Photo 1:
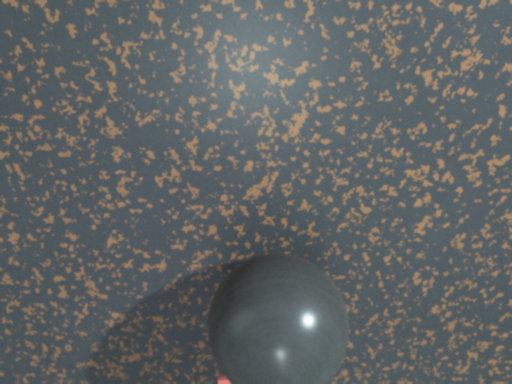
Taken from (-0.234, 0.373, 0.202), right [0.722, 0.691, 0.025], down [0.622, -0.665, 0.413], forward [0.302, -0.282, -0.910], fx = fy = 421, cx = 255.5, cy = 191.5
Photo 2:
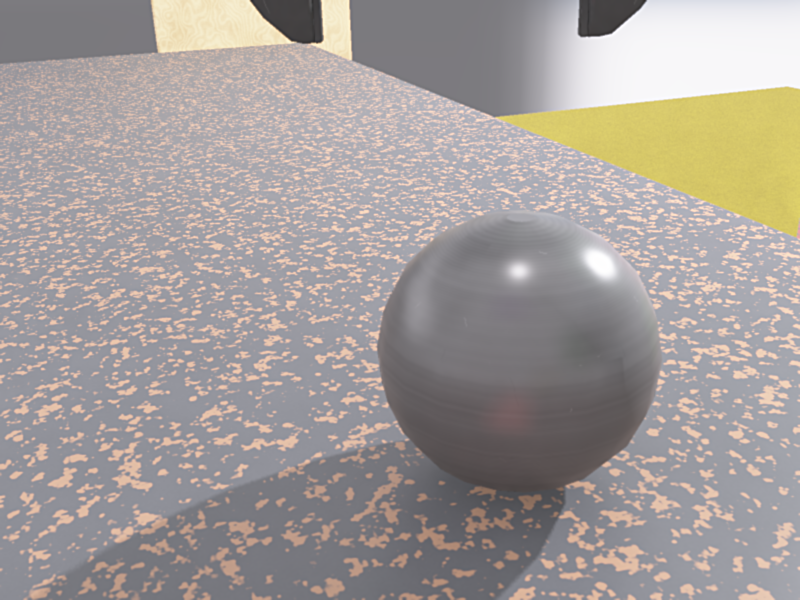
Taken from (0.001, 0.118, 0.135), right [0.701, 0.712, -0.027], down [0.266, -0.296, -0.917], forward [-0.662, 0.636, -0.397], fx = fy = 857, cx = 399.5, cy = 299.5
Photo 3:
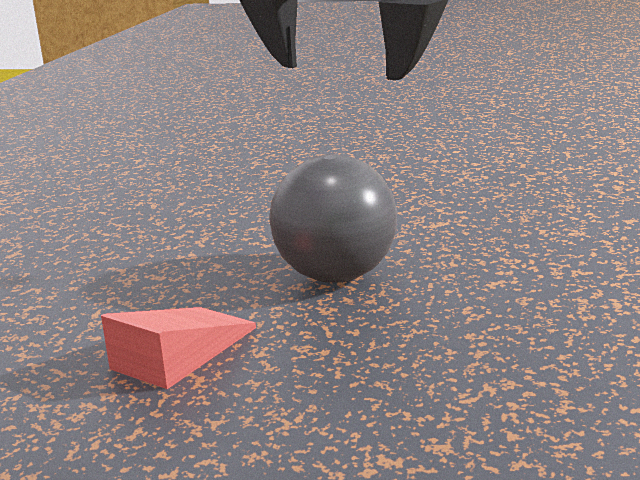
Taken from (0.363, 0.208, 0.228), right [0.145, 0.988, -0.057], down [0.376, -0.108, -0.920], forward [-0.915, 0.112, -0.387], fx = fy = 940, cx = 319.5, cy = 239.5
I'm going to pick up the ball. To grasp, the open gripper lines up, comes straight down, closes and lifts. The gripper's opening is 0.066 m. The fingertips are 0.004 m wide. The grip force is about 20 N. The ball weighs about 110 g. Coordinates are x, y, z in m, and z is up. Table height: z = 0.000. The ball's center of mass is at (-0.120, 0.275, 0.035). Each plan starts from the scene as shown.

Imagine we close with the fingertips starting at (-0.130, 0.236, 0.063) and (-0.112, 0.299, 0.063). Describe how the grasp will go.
It slips out of the fingers as they lift.

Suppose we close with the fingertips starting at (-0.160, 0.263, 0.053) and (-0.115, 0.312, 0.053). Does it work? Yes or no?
No
